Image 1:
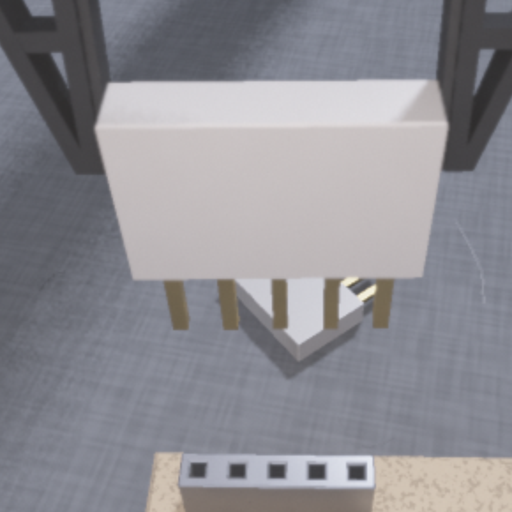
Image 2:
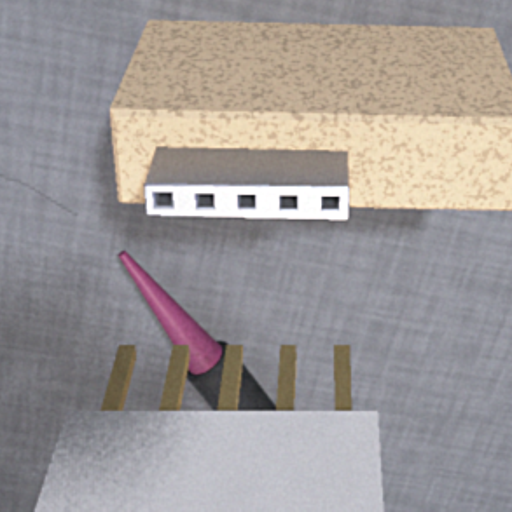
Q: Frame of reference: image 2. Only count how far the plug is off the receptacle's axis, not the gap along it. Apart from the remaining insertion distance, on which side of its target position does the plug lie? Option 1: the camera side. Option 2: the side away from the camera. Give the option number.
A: 1

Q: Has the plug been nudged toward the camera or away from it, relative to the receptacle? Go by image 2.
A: Toward it

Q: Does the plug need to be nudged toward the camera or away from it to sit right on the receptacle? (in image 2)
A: Away from it

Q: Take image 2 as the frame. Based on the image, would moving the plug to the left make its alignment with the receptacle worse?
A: No

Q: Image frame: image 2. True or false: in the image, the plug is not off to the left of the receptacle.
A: True

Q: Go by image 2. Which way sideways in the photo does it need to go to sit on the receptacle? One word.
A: left
